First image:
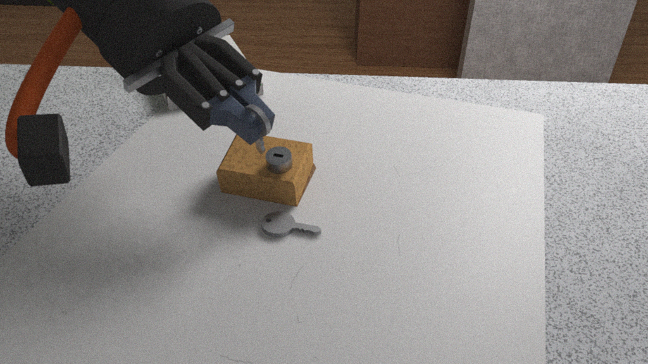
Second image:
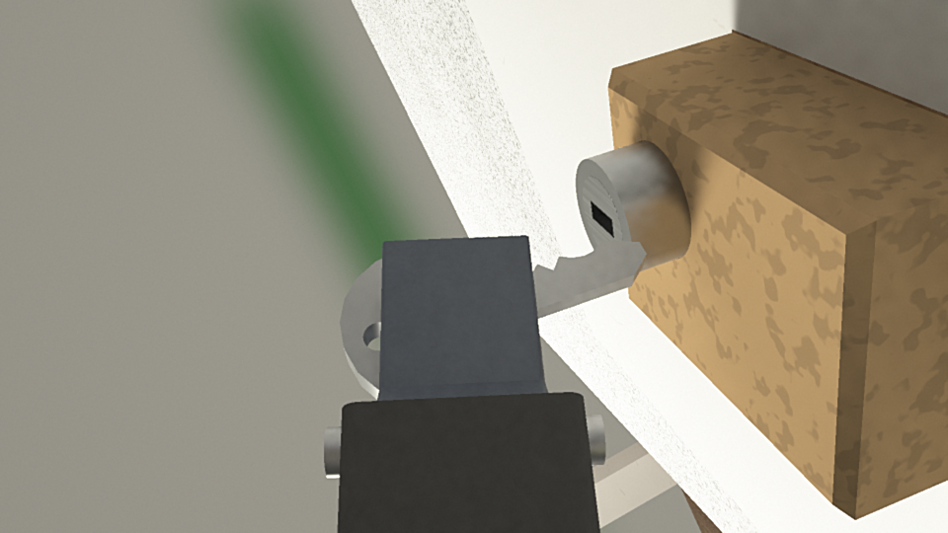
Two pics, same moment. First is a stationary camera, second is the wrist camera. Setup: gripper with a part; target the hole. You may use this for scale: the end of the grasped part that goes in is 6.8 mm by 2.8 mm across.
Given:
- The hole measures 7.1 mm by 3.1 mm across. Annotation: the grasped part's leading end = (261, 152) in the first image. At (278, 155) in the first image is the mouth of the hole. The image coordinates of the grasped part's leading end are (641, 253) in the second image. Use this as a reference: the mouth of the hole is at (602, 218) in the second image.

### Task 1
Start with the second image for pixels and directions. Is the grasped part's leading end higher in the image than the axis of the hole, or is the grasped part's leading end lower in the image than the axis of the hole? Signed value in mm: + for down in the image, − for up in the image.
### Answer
+6.3
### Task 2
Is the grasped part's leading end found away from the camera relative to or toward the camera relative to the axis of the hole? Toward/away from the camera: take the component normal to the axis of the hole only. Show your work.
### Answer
The second image: tip at (641, 253), hole at (602, 218)
The first image: tip at (261, 152), hole at (278, 155)
Let g be the gap along the axis, d the offset away from the second image's camera, and s the offset downward in the second image
s ≈ 6.3 mm
In the second image it looks -3.4 mm out along the axis: 0.94 g + 0.34 d - 0.01 s = -3.4
In the first image it looks -11.2 mm across the axis (right is positive): 0.99 d - 0.17 s = -11.2
Solving: g = 0.2 mm, d = -10.2 mm
Answer: toward
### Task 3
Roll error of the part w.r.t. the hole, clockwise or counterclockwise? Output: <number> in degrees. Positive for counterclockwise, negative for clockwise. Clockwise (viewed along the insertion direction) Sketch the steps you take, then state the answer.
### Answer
Across its tip, its midline runs from (637, 247) to (645, 259)
Matched to the hole, that would run from (637, 250) to (645, 257)
So it's rolled about 27° clockwise
Answer: -27
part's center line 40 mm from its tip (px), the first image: (254, 108)
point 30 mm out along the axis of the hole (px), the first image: (274, 123)
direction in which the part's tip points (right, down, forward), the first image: [0.03, 0.67, 0.74]
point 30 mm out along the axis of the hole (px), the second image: (406, 284)
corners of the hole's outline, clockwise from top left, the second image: (590, 200), (612, 219), (614, 238), (592, 218)
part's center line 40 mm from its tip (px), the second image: (354, 352)
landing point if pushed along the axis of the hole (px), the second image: (642, 253)
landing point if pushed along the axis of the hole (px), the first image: (261, 152)
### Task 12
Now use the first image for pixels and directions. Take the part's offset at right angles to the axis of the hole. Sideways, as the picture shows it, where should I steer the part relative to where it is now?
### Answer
Further right
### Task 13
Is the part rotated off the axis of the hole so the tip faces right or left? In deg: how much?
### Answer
0°
